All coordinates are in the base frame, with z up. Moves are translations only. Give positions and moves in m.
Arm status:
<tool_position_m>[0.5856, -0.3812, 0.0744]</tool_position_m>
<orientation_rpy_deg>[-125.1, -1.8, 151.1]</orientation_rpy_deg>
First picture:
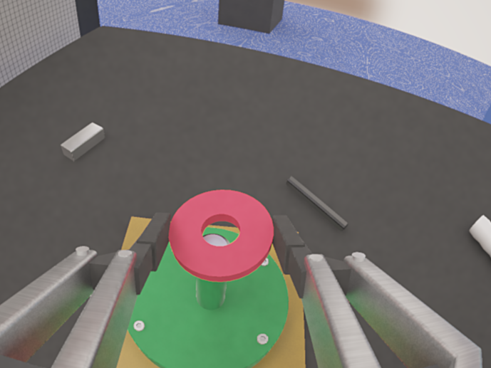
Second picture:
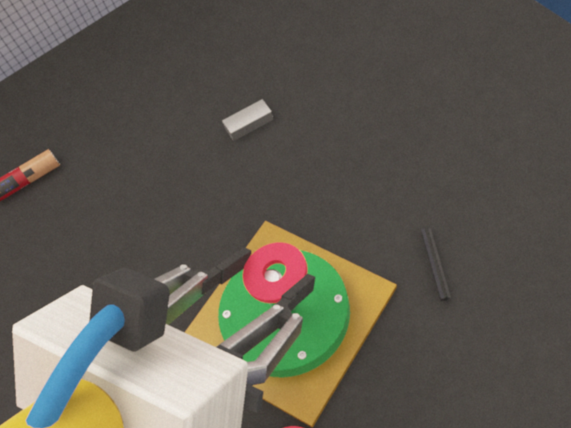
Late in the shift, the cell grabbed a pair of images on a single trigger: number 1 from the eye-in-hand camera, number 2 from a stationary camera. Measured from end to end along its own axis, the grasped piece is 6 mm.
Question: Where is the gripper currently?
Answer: [0.5856, -0.3812, 0.0744]

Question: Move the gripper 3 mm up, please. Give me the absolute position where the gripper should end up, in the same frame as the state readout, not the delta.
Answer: [0.5856, -0.3812, 0.0774]

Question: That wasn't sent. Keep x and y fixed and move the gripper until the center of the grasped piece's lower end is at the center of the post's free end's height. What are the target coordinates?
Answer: [0.5856, -0.3812, 0.0717]
